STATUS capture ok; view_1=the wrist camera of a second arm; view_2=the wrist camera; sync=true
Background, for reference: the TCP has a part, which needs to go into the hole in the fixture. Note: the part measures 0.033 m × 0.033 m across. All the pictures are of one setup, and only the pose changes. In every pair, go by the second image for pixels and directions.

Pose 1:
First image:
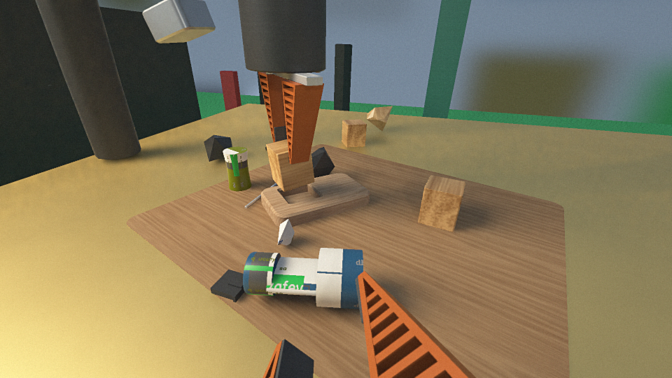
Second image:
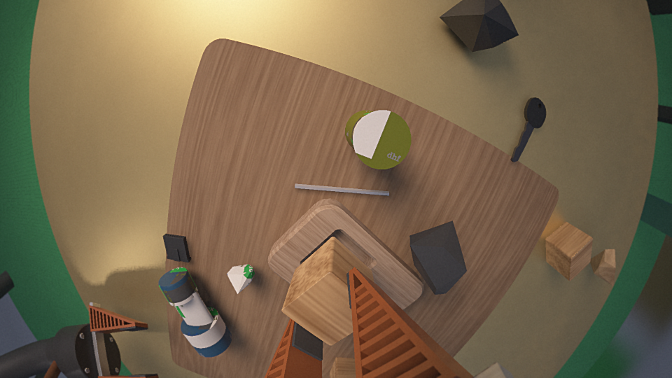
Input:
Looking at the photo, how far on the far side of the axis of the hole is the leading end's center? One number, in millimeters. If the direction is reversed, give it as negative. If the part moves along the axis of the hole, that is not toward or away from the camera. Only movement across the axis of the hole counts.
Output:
-4.7

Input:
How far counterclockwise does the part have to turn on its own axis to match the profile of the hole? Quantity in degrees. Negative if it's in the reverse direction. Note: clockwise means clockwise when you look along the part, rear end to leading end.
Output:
0.0

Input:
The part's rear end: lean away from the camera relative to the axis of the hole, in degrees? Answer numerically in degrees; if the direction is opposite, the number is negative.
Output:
-4.6

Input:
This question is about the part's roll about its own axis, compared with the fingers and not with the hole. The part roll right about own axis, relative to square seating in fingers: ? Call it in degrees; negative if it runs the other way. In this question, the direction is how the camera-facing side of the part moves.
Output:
-0.1
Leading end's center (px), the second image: (333, 271)

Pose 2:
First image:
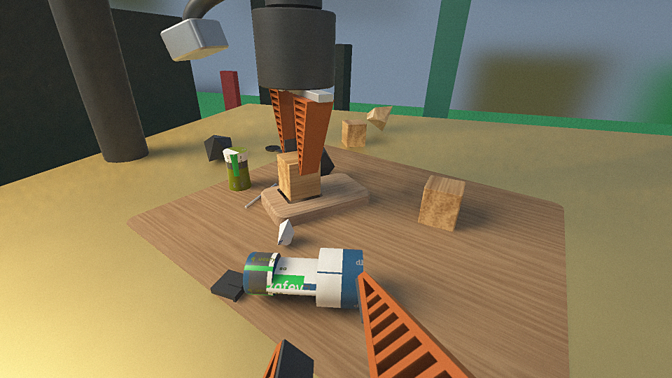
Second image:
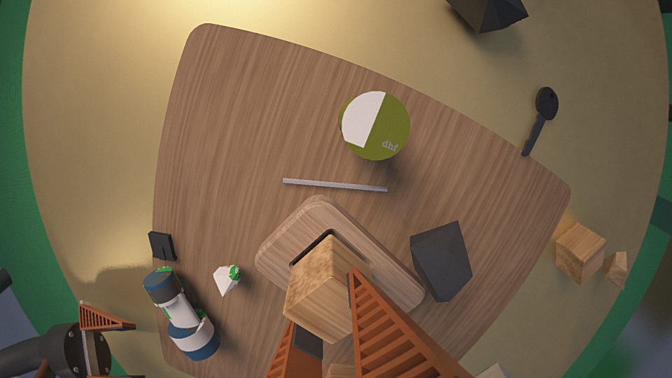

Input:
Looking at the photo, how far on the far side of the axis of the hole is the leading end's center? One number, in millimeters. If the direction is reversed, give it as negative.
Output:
0.1

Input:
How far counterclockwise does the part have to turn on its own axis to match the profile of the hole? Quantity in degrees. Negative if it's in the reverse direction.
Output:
0.0

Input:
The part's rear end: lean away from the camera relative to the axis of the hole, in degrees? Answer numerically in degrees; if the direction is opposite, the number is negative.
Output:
0.1

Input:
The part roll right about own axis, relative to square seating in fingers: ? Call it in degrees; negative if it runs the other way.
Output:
0.0
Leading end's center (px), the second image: (330, 268)

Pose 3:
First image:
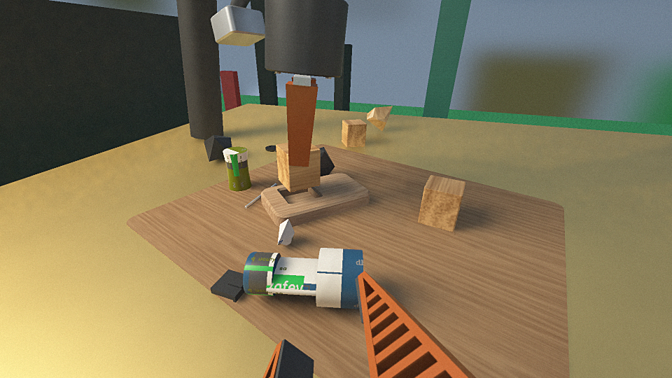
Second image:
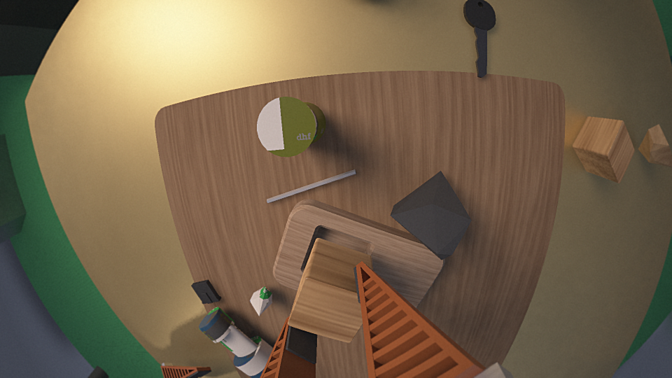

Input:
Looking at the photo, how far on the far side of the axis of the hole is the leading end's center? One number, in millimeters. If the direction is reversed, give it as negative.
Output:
0.0

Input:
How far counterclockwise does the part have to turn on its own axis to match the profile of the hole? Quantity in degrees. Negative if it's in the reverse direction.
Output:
0.0

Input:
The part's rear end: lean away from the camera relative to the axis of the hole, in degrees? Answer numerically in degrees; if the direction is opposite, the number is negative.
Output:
0.0

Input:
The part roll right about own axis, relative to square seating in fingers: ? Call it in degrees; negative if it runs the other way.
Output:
-25.3
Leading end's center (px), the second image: (334, 269)

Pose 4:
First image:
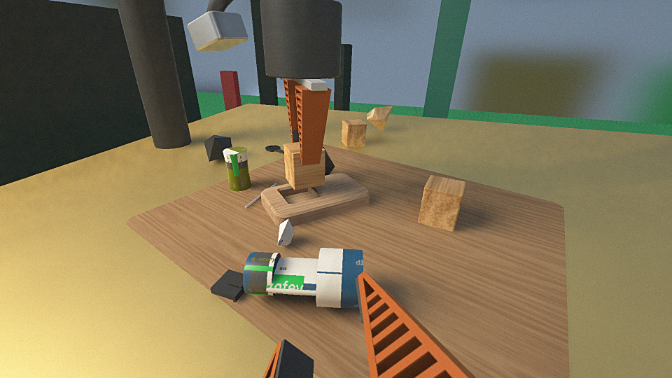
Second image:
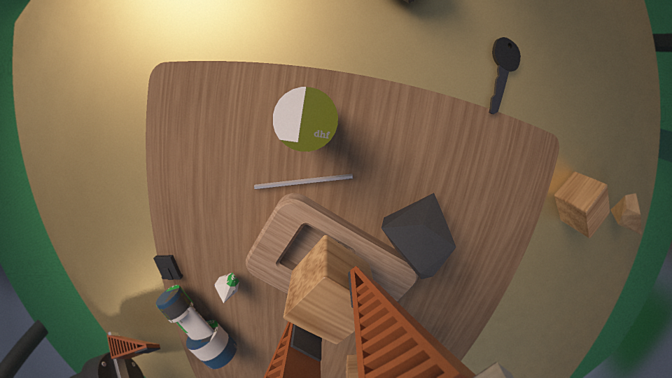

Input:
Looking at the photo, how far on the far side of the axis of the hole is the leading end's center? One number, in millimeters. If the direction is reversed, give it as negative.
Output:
0.3

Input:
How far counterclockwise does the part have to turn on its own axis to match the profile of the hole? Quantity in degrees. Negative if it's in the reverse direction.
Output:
5.3

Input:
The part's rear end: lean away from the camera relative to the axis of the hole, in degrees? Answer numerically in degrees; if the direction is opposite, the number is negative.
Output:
-0.2

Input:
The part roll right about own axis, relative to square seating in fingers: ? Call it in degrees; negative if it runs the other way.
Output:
-6.3
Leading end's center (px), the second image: (330, 268)

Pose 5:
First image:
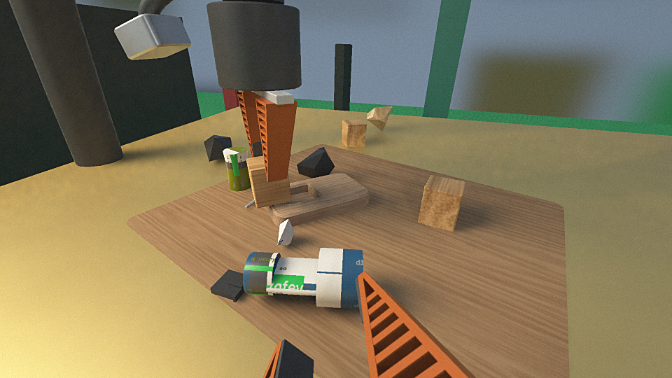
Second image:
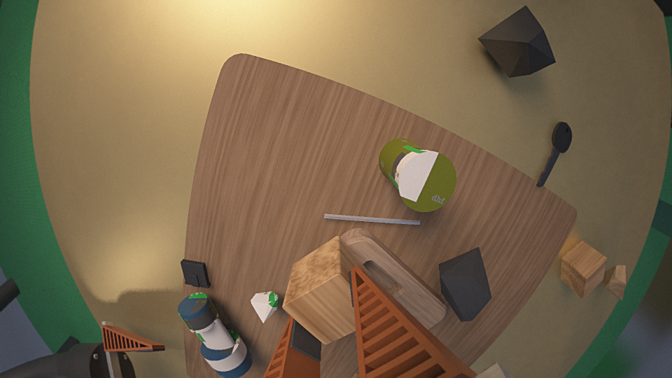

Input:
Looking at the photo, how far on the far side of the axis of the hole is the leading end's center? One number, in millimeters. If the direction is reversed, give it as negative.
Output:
-22.9

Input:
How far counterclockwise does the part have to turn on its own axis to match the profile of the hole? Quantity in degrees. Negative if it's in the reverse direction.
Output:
8.5

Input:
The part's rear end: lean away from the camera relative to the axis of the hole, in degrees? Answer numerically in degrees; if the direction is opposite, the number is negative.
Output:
-3.2

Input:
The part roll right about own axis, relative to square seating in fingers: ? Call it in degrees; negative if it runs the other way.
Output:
8.4
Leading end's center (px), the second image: (332, 270)

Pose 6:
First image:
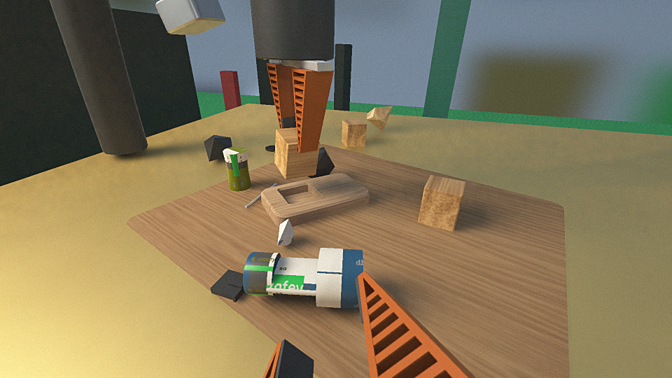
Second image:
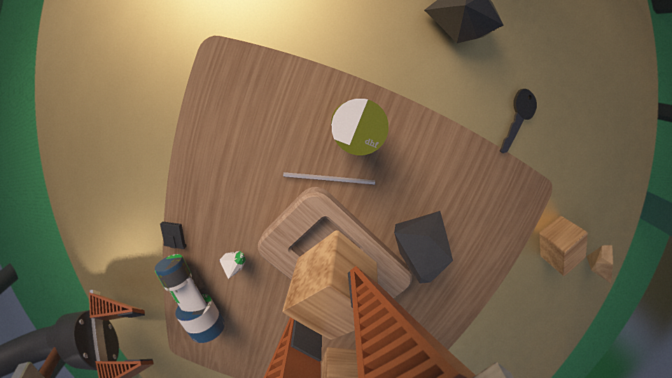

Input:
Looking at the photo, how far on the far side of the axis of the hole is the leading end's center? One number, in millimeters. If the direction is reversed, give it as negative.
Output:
-6.9

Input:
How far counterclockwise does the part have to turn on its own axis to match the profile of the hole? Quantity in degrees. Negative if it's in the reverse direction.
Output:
0.0

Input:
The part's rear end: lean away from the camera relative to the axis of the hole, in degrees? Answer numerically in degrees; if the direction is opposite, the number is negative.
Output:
9.9

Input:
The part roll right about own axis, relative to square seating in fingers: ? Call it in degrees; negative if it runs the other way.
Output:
-0.3
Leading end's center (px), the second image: (336, 261)
